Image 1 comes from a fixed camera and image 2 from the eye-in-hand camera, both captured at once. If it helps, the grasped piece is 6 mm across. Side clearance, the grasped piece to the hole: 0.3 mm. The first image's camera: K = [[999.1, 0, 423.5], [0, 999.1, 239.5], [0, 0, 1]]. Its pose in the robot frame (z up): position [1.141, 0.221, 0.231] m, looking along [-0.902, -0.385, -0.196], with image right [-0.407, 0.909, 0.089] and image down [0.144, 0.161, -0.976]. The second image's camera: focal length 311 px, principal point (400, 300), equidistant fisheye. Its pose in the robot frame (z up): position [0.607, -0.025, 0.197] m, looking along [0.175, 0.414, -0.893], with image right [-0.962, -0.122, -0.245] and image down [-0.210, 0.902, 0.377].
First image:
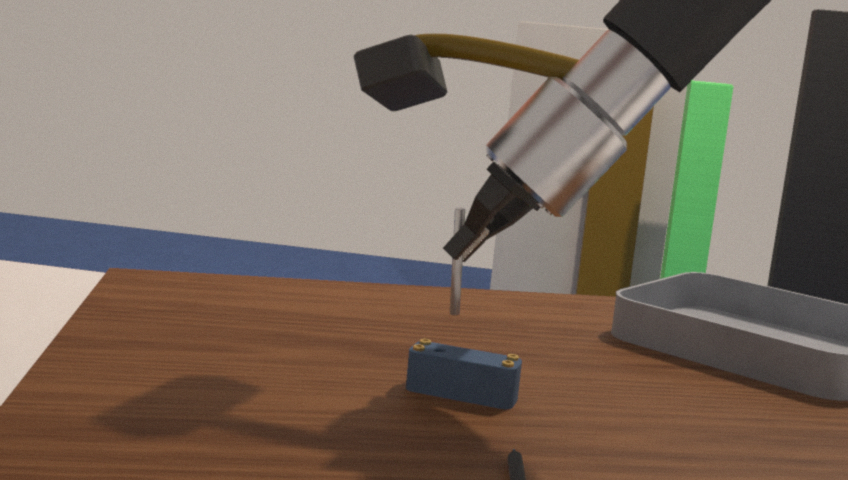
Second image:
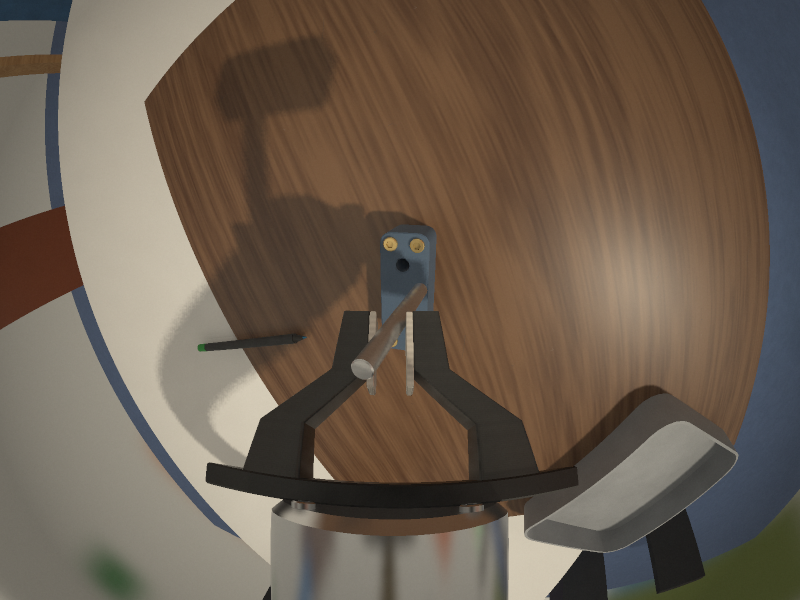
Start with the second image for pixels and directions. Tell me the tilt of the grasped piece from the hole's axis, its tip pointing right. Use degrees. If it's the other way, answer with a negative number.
2

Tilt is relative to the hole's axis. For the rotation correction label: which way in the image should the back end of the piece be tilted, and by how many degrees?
Right, 2°

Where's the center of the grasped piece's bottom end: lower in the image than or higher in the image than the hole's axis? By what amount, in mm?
4 mm lower

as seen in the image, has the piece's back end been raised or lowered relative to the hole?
it's been raised.

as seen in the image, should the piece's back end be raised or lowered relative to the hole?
it should be lowered.
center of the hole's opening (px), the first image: (439, 350)
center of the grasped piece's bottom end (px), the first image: (454, 314)
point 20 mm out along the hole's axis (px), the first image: (442, 316)
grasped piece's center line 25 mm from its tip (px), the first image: (456, 272)
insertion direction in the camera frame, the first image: [-0.09, 0.98, 0.20]
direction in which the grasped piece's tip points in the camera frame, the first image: [-0.04, 0.97, 0.22]
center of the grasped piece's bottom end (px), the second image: (420, 289)
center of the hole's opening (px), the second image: (402, 265)
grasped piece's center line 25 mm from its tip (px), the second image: (403, 312)
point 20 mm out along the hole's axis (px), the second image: (390, 279)
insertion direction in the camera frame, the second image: [0.25, -0.38, 0.89]
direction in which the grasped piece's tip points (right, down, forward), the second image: [0.28, -0.34, 0.90]
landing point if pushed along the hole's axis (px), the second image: (427, 275)
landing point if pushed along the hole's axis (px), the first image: (451, 345)

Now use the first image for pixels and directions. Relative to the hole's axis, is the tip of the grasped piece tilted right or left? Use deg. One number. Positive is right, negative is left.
2

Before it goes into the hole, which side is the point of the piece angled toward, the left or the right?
It's angled toward the right.
